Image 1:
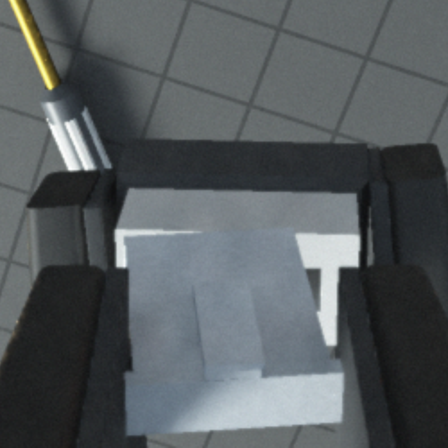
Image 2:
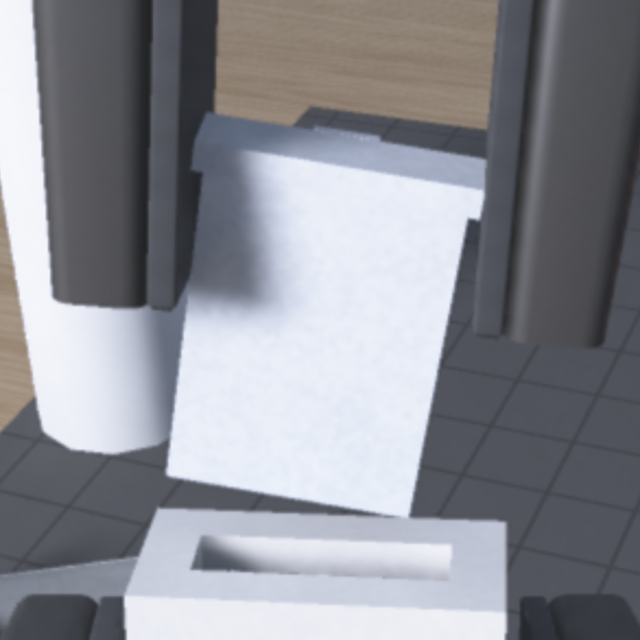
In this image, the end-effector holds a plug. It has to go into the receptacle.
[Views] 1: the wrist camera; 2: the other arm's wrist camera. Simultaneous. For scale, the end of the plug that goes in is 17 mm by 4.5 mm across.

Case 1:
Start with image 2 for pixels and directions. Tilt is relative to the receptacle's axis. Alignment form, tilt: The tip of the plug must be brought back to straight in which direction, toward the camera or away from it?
The tip must be brought back 7° toward the camera.

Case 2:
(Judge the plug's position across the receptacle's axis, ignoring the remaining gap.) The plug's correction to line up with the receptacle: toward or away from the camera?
Toward

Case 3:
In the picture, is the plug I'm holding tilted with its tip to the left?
Yes

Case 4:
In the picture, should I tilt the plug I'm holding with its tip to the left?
No

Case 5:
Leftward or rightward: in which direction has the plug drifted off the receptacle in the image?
Leftward
